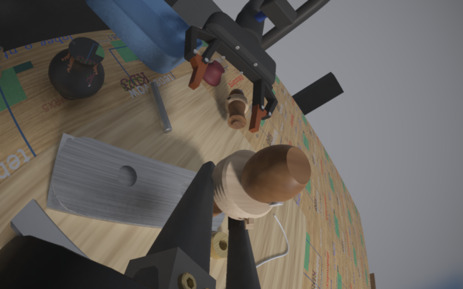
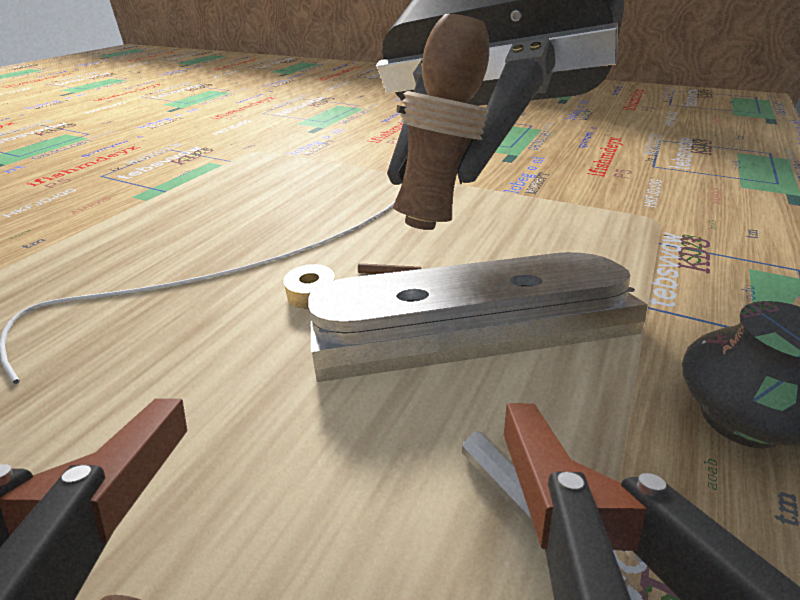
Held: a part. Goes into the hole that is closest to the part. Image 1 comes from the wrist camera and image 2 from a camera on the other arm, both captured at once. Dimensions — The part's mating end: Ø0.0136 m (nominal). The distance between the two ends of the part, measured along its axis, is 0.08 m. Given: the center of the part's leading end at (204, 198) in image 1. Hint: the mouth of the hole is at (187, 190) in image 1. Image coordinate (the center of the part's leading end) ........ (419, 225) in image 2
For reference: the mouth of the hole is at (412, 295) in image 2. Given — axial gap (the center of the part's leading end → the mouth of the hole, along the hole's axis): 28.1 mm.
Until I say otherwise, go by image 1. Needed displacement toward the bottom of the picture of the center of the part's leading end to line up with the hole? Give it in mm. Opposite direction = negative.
-7.7
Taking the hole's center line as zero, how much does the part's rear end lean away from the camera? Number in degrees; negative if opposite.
-14
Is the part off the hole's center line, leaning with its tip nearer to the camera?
no
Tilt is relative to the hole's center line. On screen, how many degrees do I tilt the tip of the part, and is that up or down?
6°, up
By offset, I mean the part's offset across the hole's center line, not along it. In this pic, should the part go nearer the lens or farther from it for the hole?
Farther
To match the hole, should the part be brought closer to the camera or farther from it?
Farther
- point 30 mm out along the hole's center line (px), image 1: (213, 186)
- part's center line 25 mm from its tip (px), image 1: (224, 192)
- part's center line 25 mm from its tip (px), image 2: (432, 167)
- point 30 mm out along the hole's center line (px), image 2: (408, 228)
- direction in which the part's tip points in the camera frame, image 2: [-0.19, 0.90, 0.39]
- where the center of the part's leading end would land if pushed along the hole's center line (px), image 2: (422, 285)
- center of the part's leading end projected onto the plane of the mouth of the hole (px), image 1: (180, 201)
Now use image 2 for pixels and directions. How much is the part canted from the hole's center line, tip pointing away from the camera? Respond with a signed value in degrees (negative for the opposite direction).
-1
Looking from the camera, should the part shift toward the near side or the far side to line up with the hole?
Near side
